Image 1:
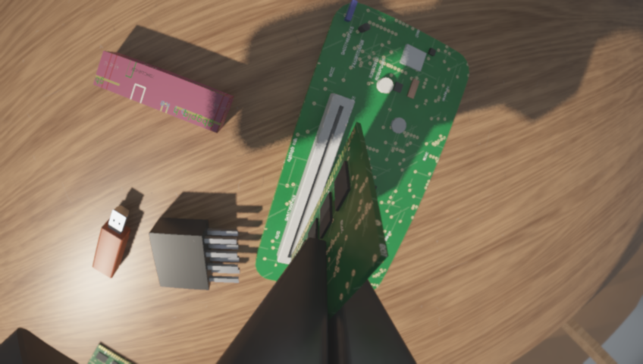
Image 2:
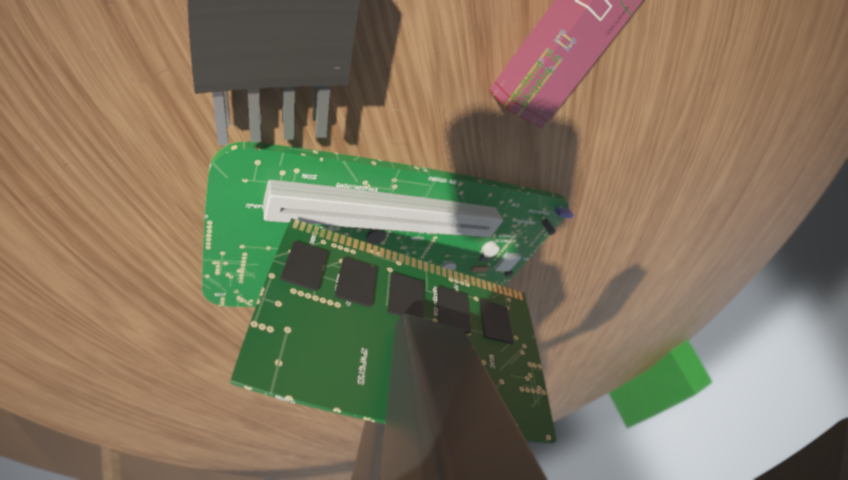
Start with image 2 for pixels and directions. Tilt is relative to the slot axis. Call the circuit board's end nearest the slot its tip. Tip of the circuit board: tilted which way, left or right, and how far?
16° to the right
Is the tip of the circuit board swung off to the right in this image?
Yes.
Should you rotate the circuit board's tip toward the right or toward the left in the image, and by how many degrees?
Toward the left, 16°
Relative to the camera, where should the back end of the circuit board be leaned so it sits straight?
Away from the camera
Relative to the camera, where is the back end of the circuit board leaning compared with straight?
Toward the camera
